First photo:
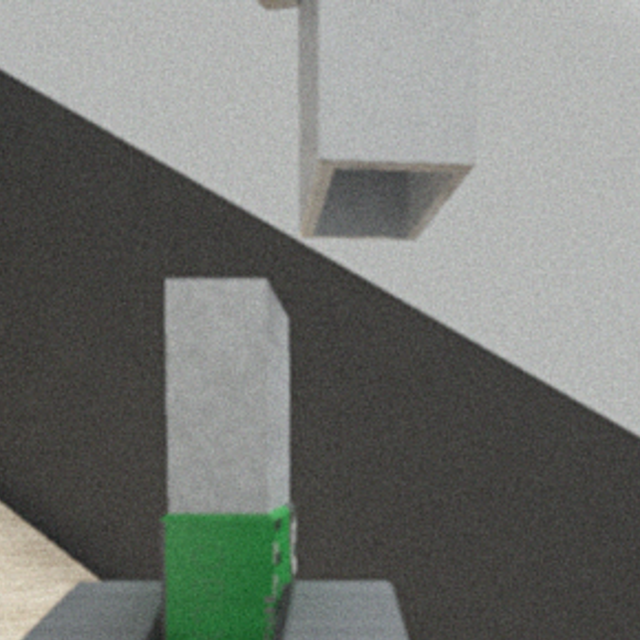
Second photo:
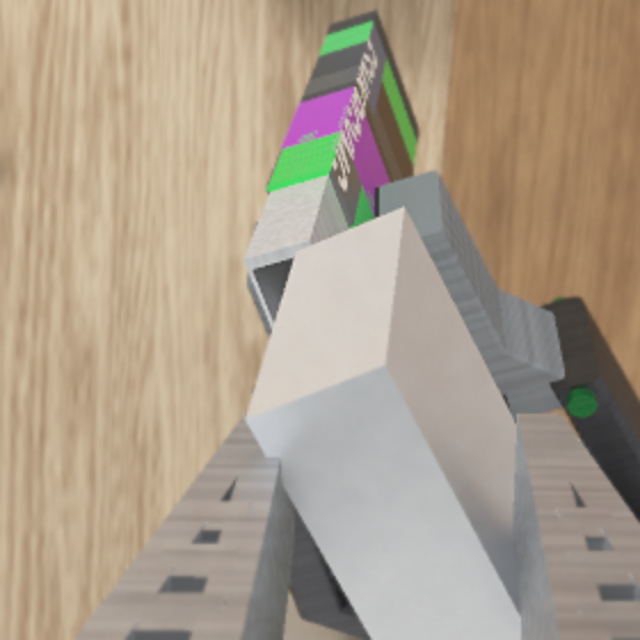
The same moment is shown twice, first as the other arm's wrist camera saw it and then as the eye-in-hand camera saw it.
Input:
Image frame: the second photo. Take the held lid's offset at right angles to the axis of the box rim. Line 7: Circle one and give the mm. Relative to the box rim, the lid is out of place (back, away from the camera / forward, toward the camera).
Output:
Forward, toward the camera, 7.9 mm
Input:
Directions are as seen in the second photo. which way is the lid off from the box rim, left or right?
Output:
right
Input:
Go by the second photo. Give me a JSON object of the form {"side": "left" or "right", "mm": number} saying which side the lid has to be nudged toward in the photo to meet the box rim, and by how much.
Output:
{"side": "left", "mm": 11.2}
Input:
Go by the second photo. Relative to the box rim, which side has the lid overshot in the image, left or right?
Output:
Right
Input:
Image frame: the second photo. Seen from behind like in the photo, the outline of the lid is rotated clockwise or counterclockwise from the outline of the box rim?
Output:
counterclockwise
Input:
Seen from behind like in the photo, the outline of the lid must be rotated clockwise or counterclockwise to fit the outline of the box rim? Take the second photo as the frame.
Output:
clockwise
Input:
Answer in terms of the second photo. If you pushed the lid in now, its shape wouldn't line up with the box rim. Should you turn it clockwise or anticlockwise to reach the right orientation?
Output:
Turn it clockwise.
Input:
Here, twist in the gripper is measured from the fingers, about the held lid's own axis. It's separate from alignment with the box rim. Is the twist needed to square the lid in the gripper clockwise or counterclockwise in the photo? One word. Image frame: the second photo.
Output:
clockwise
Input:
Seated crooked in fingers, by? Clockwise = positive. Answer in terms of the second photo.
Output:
-26°
